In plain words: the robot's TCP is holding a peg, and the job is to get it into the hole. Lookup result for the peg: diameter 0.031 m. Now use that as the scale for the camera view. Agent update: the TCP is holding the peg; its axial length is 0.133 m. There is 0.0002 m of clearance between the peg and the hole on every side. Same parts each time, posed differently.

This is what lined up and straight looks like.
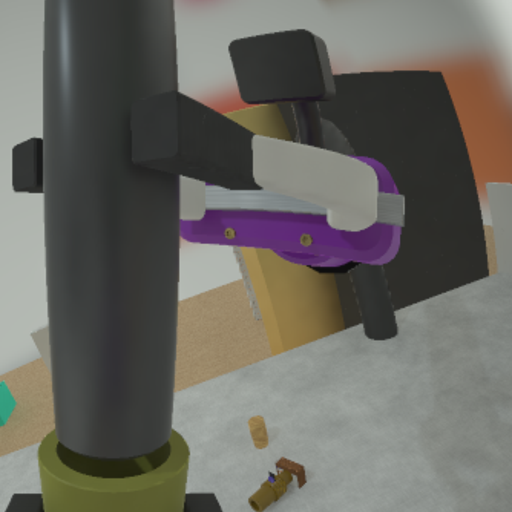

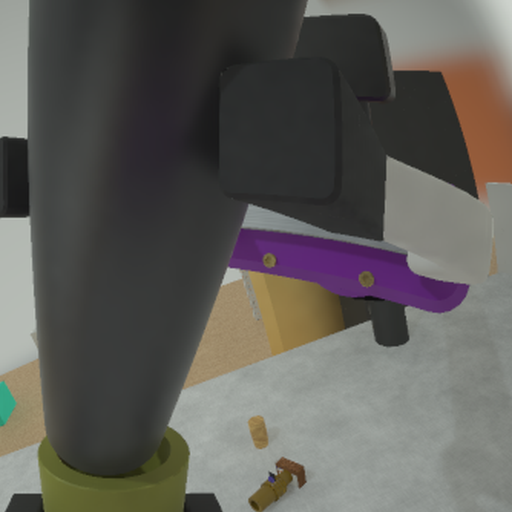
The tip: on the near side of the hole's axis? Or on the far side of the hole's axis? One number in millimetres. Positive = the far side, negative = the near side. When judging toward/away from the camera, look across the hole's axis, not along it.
-1
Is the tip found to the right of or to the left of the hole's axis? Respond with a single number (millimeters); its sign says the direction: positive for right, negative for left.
-2
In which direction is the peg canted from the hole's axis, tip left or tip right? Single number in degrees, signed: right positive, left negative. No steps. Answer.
-5.2

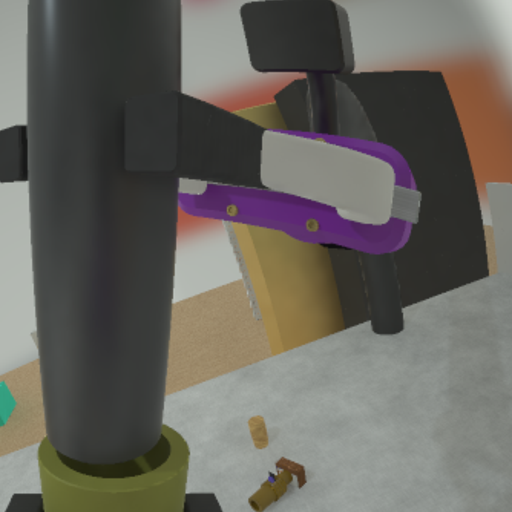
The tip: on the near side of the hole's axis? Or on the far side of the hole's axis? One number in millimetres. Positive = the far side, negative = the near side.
+1
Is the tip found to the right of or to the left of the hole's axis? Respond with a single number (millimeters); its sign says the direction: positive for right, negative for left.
-3
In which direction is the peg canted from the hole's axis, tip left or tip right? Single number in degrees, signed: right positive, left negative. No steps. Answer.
-0.8

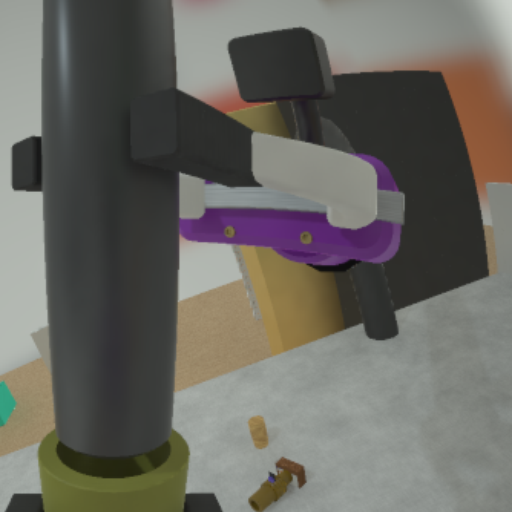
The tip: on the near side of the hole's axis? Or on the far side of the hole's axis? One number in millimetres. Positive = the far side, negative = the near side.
0
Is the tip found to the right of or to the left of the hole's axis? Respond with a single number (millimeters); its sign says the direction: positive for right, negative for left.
0
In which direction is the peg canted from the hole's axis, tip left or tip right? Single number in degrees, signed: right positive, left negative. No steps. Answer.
+0.2

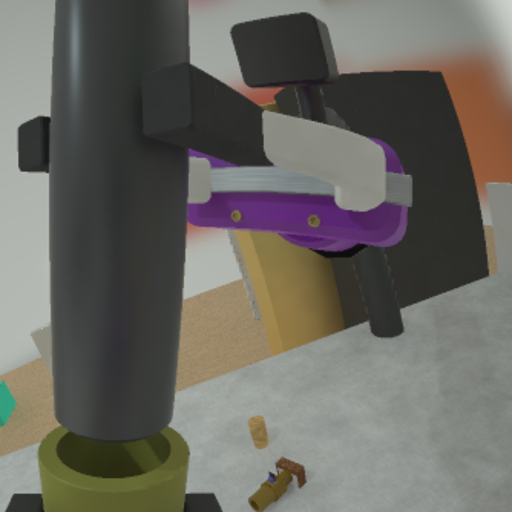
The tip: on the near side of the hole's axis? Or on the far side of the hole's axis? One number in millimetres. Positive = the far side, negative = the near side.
0
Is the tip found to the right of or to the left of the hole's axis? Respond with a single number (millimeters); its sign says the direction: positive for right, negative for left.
0
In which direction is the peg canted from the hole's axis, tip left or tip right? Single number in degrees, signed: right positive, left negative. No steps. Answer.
-1.6

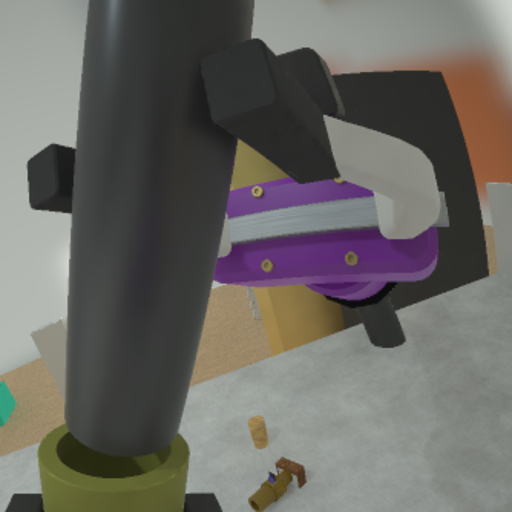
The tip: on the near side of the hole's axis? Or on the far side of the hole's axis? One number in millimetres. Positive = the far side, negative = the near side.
+2
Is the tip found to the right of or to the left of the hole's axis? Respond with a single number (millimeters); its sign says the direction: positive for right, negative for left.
+2
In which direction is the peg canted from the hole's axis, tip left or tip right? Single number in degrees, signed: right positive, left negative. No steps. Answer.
-5.5

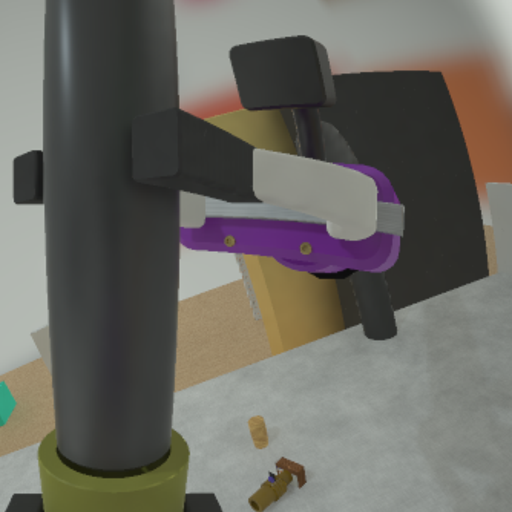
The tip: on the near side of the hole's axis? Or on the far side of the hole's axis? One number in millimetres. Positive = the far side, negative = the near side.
0
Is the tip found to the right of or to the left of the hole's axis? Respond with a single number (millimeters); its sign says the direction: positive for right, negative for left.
0
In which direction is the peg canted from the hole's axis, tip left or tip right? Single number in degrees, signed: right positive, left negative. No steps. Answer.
0.0

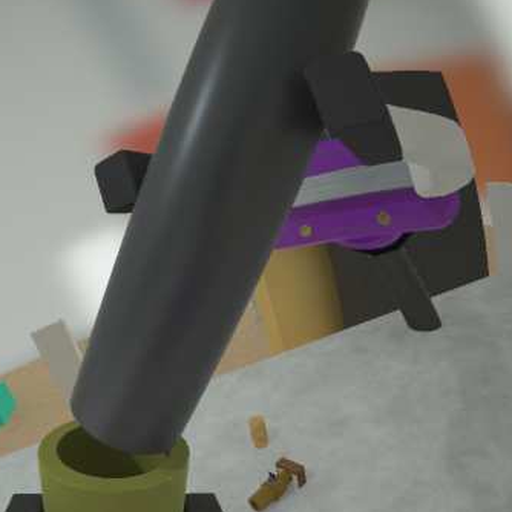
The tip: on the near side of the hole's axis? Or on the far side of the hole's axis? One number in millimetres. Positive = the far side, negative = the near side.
+1
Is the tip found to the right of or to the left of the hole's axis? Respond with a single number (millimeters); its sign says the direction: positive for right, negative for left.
+3
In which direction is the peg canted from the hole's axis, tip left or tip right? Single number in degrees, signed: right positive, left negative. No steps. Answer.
-18.5
